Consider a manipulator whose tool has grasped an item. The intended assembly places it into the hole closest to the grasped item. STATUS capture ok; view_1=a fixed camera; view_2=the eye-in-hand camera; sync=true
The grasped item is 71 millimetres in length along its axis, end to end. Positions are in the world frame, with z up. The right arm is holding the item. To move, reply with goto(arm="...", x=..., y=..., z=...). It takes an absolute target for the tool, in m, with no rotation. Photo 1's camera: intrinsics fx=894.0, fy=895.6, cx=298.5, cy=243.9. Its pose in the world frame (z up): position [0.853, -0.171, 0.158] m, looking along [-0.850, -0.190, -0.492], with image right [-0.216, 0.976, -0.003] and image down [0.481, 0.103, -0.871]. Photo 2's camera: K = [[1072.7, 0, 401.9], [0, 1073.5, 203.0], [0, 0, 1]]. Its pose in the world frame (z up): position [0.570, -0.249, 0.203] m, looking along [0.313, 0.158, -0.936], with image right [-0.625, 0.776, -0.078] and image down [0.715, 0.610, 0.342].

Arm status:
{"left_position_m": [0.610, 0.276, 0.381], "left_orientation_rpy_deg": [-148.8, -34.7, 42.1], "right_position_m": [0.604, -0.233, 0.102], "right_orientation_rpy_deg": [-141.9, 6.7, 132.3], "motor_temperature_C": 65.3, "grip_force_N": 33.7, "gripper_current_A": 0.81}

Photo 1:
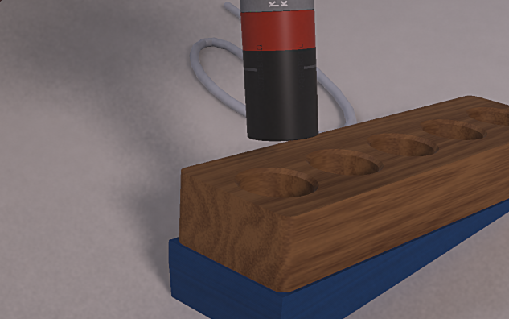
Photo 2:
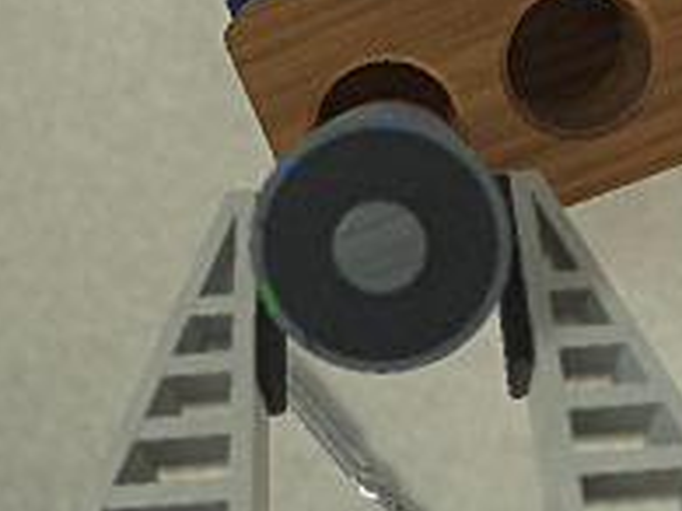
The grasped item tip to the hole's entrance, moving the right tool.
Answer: goto(arm="right", x=0.604, y=-0.235, z=0.087)
